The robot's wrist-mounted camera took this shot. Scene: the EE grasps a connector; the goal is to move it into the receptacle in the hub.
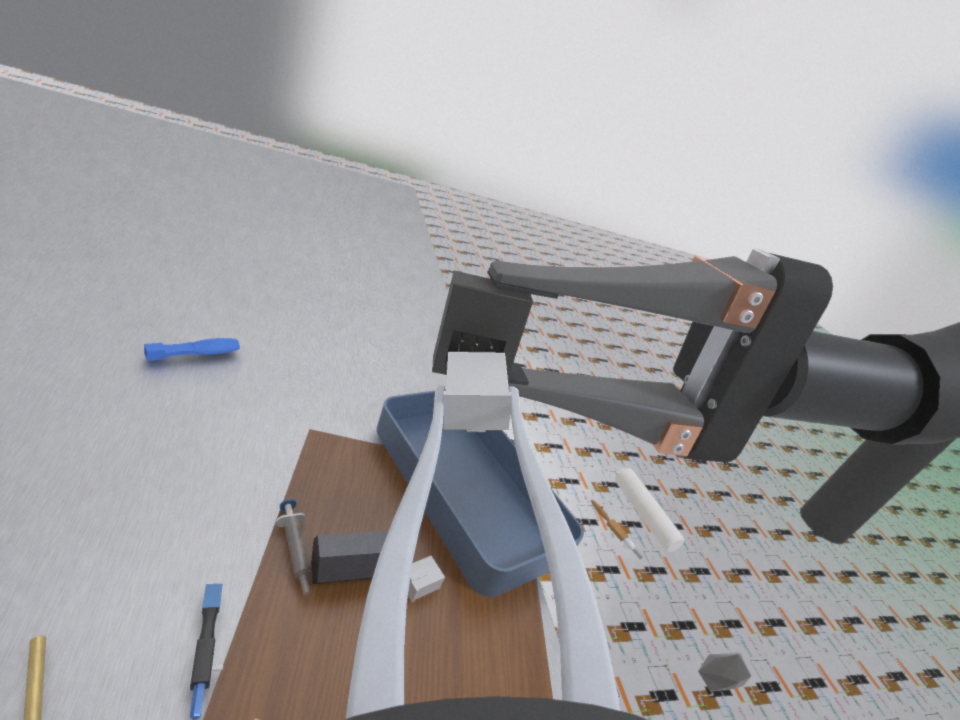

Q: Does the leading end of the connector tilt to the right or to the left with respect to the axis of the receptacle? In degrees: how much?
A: right, 2°

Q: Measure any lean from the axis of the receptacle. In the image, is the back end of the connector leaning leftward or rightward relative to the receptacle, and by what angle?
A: Leftward, 2°

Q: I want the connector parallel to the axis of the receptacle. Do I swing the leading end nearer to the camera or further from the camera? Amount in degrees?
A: further, 6°

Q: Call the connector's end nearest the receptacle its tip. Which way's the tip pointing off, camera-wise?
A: Toward the camera.

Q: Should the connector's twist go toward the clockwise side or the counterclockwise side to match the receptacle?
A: clockwise

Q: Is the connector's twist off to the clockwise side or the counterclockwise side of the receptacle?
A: counterclockwise
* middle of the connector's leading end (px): [476, 368]
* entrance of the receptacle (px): [475, 352]
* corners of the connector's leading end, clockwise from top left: [448, 351], [504, 352], [502, 383], [448, 383]
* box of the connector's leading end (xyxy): [448, 351, 504, 383]
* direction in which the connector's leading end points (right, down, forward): [-0.02, -0.55, 0.83]
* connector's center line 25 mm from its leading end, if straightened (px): [478, 403]
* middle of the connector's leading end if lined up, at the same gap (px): [476, 367]
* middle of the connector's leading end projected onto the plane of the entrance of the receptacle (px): [474, 353]
